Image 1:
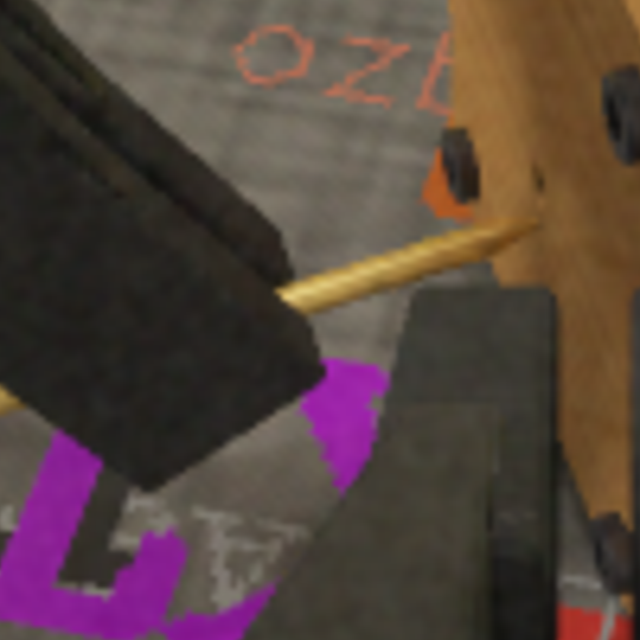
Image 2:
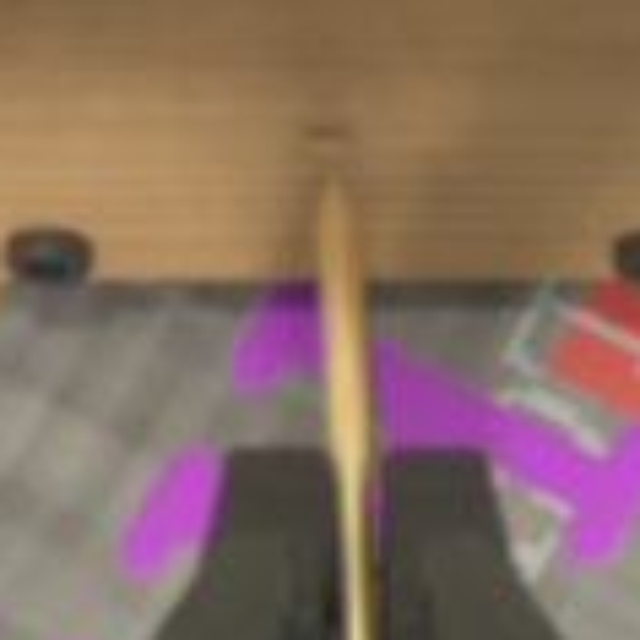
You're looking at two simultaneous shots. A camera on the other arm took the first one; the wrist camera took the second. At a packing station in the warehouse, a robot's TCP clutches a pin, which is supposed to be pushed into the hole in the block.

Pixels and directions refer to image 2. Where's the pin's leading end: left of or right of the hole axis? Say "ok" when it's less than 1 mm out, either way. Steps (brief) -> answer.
Tip at (336, 164), hole at (327, 137)
Gap along the axis ≈ 0.2 mm
Pushed straight in, it lands at (336, 161)
Its miss has a component of 8.3 px right
Scale that way ≈ 16.92 px/mm
Offset = 8.3 / 16.92 = 0.5 mm
So: ok
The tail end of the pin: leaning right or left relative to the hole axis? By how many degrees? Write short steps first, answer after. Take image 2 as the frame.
Tip at (336, 164)
20 mm back along its center line: (350, 494)
If it were straight, that would be at (335, 484)
The difference has a component of 15.7 px right
At about 17.33 px/mm, that's 15.7 / 17.33 = 0.9 mm
Its tail end leans asin(0.9 / 20) = 3° that way, so its tip points left
So: 3 degrees right
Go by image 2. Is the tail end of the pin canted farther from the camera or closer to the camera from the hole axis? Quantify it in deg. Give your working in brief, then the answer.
Tip at (336, 164)
20 mm back along its center line: (350, 494)
If it were straight, that would be at (335, 484)
The difference has a component of 11.9 px farther from the camera
At about 5.52 px/mm, that's 11.9 / 5.52 = 2.2 mm
Its tail end leans asin(2.2 / 20) = 6° that way, so its tip points closer to the camera
So: 6 degrees farther
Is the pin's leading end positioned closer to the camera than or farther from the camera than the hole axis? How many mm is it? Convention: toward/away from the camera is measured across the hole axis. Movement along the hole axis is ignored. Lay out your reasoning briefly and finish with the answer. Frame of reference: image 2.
Image 2: tip at (336, 164), hole at (327, 137)
Image 1: tip at (538, 223), hole at (539, 186)
Let g be the gap along the axis, d the offset away from image 2's camera, and s the offset to the right in image 2
s ≈ 0.5 mm
In image 2 it looks 1.6 mm out along the axis: 0.89 g + 0.45 d = 1.6
In image 1 it looks 2.5 mm across the axis (down is positive): 0.68 d + 0.73 s = 2.5
Solving: g = 0.2 mm, d = 3.1 mm
So: 3.1 mm farther
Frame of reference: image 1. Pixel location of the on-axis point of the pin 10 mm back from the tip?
(403, 266)
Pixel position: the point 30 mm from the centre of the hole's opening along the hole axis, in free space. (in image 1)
(111, 274)
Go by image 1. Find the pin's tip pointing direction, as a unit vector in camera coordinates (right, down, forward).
[0.94, -0.31, 0.15]
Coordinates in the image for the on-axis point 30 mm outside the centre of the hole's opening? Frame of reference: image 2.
(326, 637)
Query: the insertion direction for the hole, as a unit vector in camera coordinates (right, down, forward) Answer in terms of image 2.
[0.00, -0.96, 0.29]
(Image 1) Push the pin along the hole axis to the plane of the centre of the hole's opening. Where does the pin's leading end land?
(541, 222)
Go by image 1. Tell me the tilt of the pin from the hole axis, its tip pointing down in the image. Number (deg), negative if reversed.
-6
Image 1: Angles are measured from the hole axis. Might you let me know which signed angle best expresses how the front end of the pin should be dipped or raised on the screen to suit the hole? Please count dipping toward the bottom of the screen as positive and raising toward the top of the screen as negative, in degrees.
+6°
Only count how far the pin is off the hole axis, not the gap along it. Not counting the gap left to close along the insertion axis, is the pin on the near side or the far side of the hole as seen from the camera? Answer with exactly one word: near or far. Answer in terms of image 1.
far
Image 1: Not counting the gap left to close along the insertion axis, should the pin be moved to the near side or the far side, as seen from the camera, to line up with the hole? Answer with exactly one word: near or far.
near
